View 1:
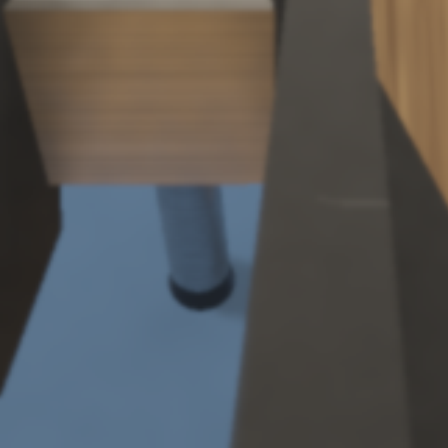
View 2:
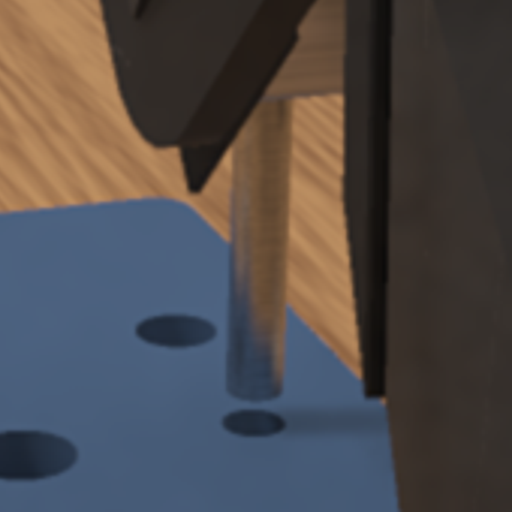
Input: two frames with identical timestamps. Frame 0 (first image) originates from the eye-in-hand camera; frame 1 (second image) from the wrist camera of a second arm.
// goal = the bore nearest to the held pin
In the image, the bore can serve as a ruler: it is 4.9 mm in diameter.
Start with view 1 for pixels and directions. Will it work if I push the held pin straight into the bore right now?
Yes. It's lined up and straight, so slide it straight in.
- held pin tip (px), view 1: (199, 263)
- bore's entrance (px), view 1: (201, 280)
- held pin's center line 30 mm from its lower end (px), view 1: (168, 47)
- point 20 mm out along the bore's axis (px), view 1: (182, 149)
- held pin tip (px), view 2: (254, 389)
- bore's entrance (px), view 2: (253, 423)
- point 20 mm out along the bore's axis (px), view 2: (261, 177)
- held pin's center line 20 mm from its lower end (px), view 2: (262, 141)
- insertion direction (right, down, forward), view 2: [-0.03, 0.96, 0.29]
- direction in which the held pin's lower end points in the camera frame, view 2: [-0.03, 0.96, 0.29]
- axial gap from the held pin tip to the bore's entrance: 3 mm
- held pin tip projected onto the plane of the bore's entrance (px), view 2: (253, 423)
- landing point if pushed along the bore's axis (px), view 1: (201, 280)

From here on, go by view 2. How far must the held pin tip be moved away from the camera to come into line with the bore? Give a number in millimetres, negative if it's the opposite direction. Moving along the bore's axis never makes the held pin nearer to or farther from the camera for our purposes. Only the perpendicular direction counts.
0
